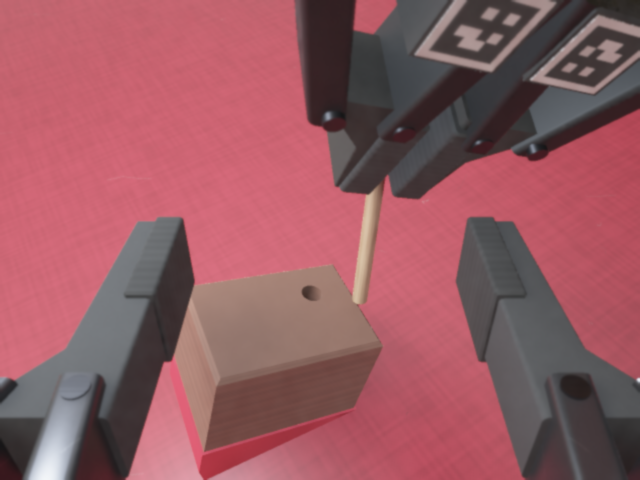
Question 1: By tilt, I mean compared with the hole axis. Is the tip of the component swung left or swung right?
It's swung right.
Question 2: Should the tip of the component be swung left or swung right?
It should be swung left.
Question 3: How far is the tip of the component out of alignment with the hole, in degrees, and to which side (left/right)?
11 degrees, right
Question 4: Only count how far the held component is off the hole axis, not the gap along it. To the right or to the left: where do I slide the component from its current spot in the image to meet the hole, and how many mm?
To the left, 14 mm
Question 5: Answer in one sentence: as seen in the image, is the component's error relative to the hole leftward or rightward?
Its error is rightward.
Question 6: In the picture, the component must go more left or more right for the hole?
More left
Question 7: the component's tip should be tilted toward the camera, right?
no
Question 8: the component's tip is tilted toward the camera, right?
yes
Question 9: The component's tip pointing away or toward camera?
toward
